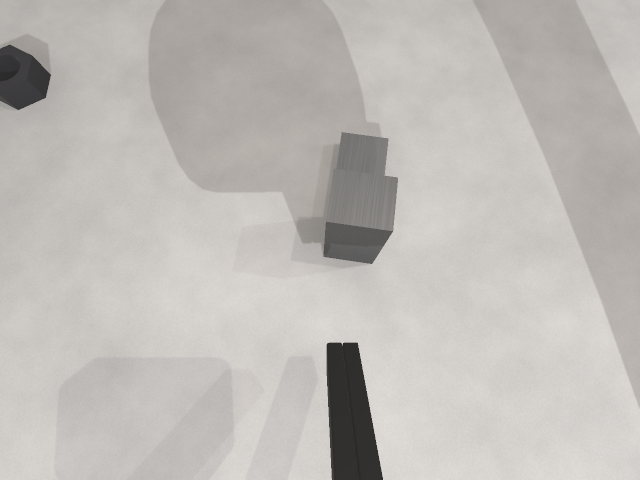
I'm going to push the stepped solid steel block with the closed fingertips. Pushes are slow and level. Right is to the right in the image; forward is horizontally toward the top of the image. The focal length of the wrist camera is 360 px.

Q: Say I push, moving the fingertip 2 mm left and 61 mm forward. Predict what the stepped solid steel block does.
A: It slides, and turns clockwise by about 10° (seen from above).

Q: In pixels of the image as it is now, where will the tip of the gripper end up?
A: (335, 213)

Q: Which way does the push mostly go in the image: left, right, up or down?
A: up

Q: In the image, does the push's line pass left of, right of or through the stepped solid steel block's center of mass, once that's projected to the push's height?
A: Left of it

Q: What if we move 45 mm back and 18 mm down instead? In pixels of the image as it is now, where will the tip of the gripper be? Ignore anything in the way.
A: (341, 476)

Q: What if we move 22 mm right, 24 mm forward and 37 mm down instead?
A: (378, 307)

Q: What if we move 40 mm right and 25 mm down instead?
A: (425, 358)
